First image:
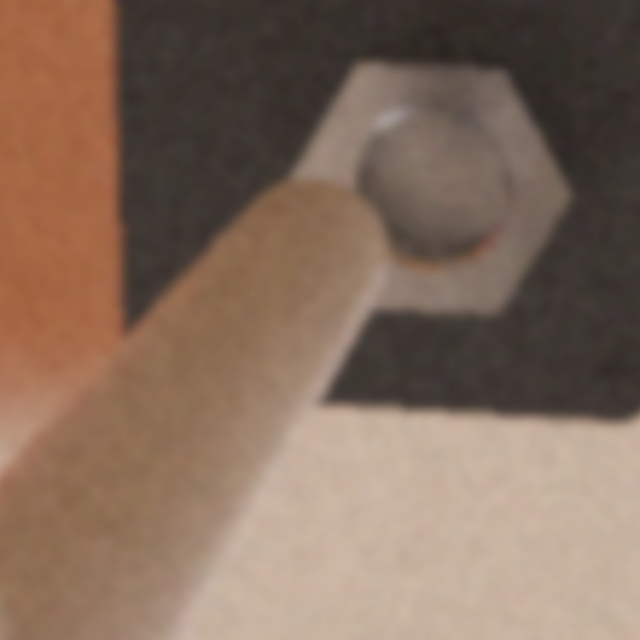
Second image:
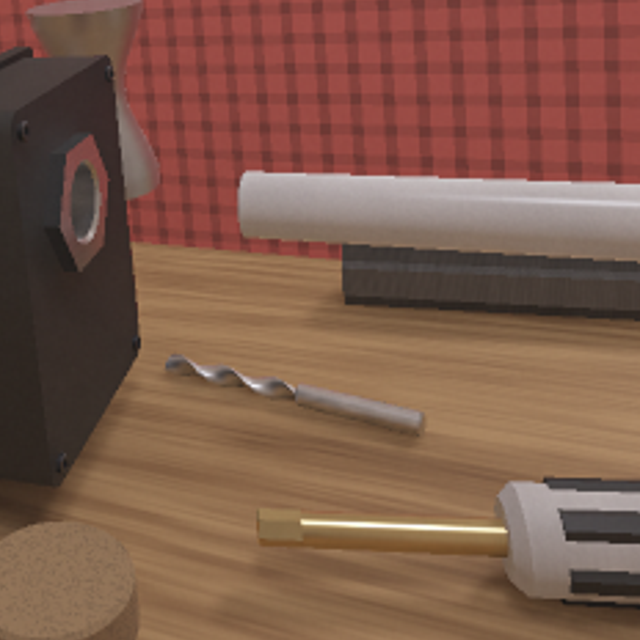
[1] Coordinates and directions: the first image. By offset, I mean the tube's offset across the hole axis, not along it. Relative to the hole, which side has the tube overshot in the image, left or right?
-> Left

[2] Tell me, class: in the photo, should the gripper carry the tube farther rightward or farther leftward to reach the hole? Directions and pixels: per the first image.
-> It should carry it farther rightward.

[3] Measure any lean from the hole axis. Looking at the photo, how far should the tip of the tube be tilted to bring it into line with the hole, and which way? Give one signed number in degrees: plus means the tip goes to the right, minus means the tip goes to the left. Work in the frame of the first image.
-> 3°

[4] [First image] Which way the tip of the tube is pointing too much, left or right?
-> It points too much to the left.

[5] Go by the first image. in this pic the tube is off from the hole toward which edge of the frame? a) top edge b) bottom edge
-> a
